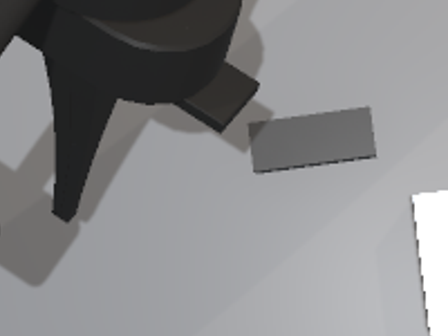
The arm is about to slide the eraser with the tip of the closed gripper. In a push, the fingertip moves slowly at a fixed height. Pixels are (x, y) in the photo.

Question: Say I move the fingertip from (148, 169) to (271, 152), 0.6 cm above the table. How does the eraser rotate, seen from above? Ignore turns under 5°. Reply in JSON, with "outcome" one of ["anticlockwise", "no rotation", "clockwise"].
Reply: {"outcome": "no rotation"}
